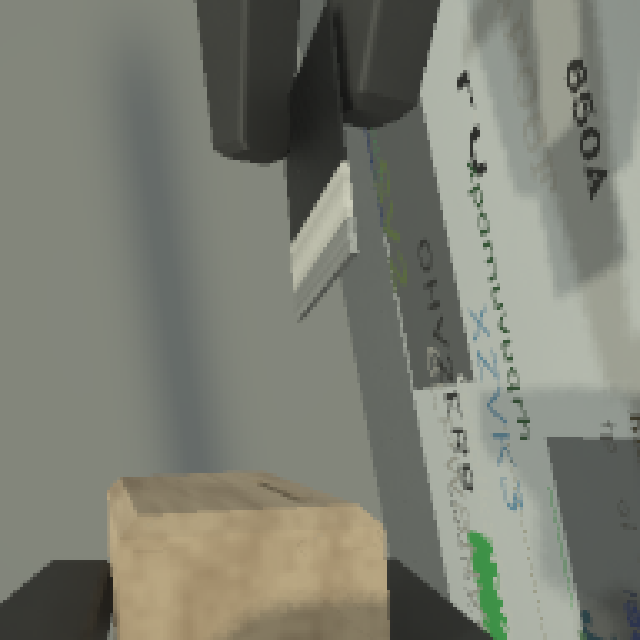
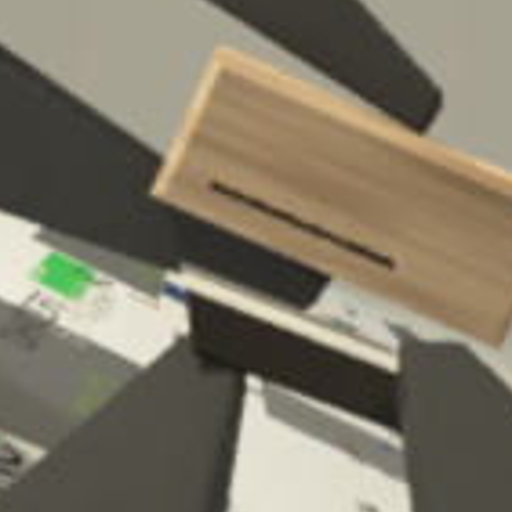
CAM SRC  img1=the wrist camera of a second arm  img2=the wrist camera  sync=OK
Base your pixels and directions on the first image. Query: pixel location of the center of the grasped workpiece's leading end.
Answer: (323, 291)

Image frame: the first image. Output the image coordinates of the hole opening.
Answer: (278, 489)

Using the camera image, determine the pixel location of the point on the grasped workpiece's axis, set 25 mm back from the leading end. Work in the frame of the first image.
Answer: (305, 93)

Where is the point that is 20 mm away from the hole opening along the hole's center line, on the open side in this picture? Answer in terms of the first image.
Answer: (270, 313)

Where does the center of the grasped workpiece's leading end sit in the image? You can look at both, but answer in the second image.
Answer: (286, 307)

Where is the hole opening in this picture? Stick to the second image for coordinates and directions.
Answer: (303, 226)

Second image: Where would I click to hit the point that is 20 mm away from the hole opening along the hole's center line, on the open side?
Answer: (306, 258)

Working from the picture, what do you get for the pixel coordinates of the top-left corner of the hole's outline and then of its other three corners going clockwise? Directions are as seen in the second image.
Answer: (212, 180), (398, 263), (394, 271), (208, 188)

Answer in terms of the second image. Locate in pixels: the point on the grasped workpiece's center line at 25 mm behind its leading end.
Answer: (318, 386)

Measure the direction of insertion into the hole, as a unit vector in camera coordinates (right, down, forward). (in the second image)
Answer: [0.01, -0.07, 1.00]

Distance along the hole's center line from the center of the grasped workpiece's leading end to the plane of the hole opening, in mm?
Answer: 22.3 mm

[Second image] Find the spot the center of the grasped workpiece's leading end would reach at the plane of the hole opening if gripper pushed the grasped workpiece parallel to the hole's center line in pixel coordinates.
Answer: (286, 265)

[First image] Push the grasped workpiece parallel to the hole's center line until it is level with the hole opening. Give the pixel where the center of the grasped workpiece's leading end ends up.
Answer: (333, 486)

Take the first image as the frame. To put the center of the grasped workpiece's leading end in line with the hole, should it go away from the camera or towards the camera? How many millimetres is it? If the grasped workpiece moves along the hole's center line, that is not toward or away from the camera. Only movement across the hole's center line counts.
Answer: Towards, 1.4 mm

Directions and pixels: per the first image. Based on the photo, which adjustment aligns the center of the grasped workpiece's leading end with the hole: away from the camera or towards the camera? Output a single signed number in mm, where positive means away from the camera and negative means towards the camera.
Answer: -1.4

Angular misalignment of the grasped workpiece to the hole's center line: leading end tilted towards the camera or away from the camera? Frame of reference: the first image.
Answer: Towards

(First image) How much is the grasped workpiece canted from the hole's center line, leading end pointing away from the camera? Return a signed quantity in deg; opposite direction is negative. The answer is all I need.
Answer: -8

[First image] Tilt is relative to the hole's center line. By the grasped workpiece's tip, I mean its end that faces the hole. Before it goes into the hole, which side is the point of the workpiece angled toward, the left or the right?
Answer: It's angled toward the right.

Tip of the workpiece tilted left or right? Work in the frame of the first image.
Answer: Right

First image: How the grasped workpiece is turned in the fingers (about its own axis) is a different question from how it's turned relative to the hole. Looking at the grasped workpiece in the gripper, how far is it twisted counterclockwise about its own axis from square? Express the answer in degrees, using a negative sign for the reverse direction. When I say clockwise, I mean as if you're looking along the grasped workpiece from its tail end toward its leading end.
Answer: -24

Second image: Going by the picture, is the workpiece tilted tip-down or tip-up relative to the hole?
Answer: tip-up

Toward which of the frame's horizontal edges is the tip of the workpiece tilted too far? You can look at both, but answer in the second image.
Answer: Toward the top edge
